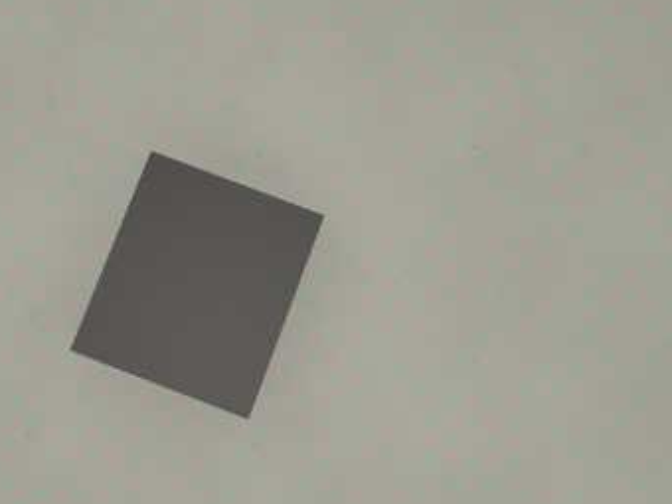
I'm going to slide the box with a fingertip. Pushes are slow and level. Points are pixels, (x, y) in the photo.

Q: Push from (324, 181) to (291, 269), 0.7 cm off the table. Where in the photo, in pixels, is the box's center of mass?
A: (199, 285)

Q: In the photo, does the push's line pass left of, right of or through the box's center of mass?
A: Right of it

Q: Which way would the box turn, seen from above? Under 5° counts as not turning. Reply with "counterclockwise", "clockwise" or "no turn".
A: clockwise
